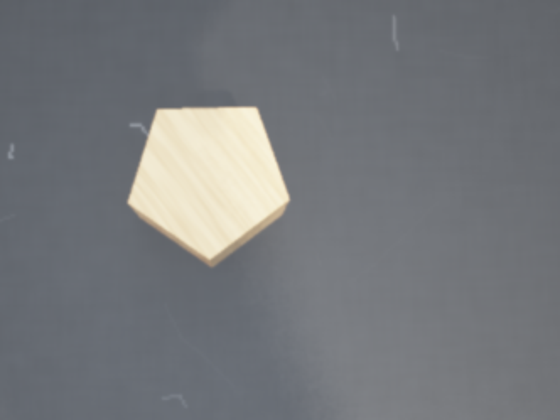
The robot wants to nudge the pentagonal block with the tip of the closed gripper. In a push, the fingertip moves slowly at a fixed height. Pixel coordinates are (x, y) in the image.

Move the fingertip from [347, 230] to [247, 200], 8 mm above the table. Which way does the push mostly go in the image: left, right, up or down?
left

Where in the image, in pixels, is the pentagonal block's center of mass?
[209, 184]

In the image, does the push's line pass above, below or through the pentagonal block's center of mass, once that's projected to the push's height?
Through it

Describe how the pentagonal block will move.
It slides along with almost no turn.
